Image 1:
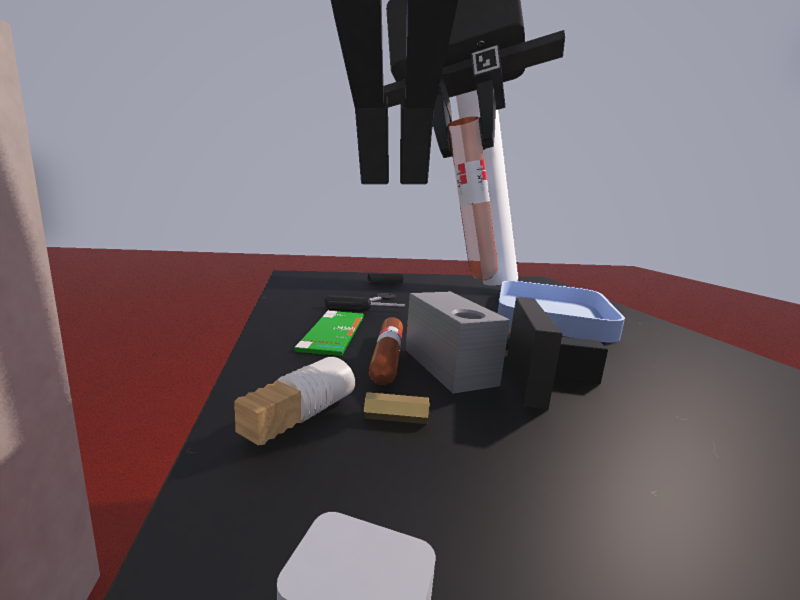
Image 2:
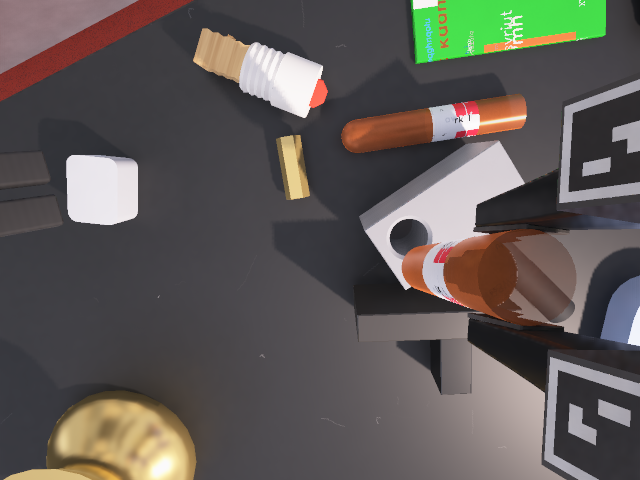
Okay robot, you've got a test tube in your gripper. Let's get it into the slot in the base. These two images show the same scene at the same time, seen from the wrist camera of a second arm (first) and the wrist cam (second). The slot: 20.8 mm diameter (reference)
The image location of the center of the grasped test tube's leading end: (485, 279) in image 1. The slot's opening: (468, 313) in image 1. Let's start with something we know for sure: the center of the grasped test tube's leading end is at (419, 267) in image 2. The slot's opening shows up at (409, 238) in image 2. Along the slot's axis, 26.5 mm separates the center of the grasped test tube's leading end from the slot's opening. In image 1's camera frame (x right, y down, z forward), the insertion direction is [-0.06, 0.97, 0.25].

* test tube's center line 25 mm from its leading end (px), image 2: (432, 268)
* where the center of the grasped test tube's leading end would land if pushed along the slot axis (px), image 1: (480, 315)
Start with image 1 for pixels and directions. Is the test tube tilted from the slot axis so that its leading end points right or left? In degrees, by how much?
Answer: 15° right
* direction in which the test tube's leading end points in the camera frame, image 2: [0.04, 0.05, 1.00]
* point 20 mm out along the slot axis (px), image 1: (471, 287)
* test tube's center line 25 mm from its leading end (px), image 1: (480, 245)
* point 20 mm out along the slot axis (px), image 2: (416, 246)
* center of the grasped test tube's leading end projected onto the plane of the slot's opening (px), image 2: (409, 254)
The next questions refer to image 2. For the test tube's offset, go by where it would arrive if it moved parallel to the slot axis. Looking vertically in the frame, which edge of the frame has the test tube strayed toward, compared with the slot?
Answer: The bottom edge
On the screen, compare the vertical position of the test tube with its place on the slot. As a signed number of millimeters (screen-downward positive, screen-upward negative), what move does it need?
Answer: -9.0 mm
